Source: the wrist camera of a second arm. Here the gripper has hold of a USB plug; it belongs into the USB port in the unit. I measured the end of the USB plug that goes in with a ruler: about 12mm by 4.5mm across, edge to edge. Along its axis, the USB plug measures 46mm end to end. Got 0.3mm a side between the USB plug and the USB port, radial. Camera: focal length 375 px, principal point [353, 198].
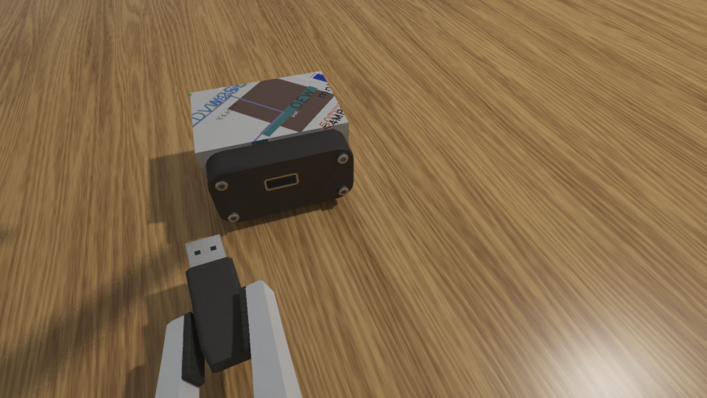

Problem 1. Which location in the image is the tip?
[203, 242]
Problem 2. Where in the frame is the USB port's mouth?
[281, 181]
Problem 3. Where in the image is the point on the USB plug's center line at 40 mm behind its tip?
[229, 342]
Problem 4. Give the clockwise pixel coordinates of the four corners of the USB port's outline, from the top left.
[265, 181], [295, 174], [297, 182], [267, 189]
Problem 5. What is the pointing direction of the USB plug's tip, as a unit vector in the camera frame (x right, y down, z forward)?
[-0.43, -0.67, 0.60]
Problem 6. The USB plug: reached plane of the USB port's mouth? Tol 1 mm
No
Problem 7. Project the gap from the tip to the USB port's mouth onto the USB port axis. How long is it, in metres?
0.022 m
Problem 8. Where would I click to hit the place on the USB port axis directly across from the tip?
[293, 221]
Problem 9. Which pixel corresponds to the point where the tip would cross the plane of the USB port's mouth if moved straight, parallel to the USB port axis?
[199, 198]
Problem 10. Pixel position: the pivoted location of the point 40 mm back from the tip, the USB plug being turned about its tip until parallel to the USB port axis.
[212, 348]
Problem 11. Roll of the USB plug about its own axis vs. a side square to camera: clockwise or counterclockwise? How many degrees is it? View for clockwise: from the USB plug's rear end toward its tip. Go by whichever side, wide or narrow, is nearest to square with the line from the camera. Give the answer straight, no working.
Counterclockwise, 1°
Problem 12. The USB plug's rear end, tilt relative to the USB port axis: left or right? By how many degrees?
Right, 7°
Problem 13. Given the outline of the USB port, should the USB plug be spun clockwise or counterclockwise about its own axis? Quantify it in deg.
Counterclockwise, 6°
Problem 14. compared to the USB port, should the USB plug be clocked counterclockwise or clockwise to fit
counterclockwise
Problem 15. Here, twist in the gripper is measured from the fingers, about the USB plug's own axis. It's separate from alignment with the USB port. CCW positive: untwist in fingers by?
+24°
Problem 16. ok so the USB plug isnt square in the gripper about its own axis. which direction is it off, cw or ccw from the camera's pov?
cw
